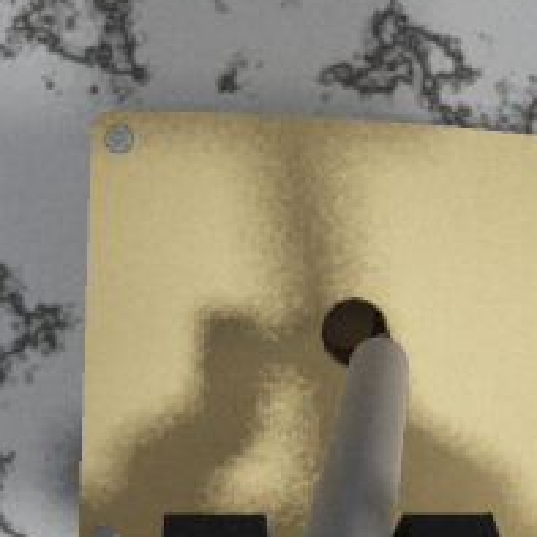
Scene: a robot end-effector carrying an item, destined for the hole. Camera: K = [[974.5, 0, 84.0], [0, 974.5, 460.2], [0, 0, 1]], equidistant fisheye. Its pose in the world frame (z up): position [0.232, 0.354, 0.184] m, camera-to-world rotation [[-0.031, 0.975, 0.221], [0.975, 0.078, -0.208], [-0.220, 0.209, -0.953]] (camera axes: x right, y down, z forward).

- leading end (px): (385, 333)
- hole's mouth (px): (354, 333)
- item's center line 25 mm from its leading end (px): (377, 380)
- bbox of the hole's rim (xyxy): [321, 300, 386, 365]
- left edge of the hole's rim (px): (321, 331)
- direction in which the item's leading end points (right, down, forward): [0.33, -0.40, 0.85]
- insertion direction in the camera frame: [0.22, -0.21, 0.95]
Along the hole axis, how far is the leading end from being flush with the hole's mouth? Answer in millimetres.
Can't tell exactly when looking along the axis: roughly 4 to 23 mm. A look from the side would help.
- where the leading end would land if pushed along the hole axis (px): (380, 329)
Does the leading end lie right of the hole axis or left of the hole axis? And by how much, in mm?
5 mm right
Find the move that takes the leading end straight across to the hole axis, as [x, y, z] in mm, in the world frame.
[1.1, -4.9, 0.0]
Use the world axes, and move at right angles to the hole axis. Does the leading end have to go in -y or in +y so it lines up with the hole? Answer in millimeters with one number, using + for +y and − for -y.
-5
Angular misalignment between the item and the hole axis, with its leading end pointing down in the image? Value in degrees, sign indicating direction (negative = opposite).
-12
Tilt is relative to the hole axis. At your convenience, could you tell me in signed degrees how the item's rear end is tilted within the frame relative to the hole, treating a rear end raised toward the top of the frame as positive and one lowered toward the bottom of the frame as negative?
-12°
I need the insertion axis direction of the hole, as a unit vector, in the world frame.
[0.00, 0.00, -1.00]
